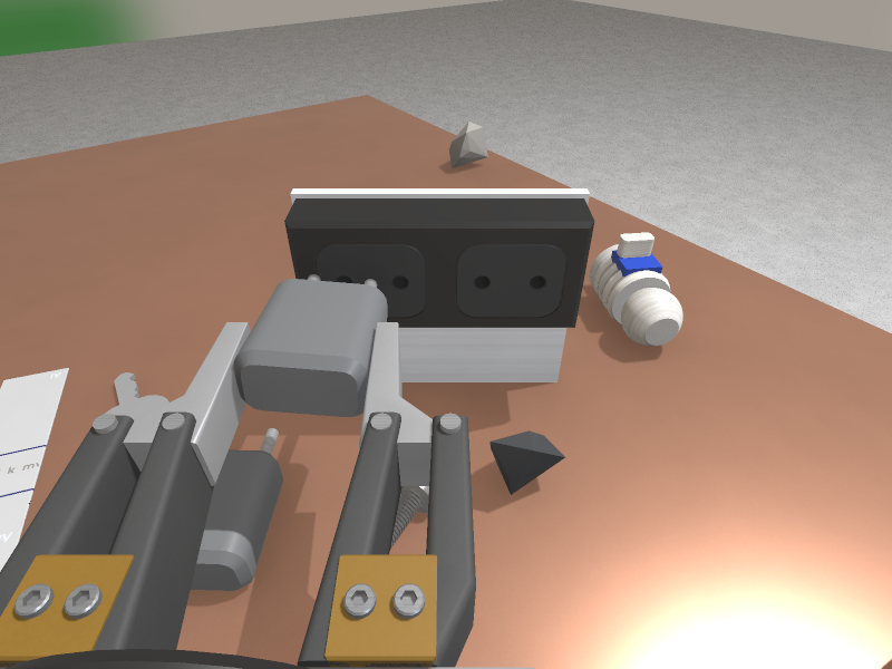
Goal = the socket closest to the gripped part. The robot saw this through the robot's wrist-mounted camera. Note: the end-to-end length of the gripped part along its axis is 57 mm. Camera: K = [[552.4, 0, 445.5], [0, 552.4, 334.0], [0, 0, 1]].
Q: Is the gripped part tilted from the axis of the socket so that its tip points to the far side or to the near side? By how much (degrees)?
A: far side, 2.5°

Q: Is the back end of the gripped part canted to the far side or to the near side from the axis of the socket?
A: near side

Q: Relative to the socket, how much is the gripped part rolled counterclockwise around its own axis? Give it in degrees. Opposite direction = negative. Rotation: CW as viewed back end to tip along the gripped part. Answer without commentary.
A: -3.9

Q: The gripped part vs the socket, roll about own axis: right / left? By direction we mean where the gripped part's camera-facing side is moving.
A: right

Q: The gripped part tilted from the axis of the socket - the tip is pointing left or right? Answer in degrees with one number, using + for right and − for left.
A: 3.1

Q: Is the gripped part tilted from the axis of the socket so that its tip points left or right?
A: right

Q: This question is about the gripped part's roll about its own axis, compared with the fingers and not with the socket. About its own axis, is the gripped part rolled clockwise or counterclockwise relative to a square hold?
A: clockwise

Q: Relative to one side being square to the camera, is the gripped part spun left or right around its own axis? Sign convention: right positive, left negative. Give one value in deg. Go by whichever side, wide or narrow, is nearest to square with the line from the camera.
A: -20.1
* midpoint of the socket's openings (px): [372, 283]
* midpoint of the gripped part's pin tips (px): [342, 281]
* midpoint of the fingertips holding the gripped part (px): [316, 344]
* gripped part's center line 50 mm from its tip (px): [306, 375]
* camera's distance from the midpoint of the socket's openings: 19.0 cm
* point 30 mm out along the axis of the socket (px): [361, 338]
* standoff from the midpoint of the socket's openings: 0.7 mm
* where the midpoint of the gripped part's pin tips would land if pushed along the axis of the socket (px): [343, 280]
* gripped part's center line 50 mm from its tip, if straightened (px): [315, 383]
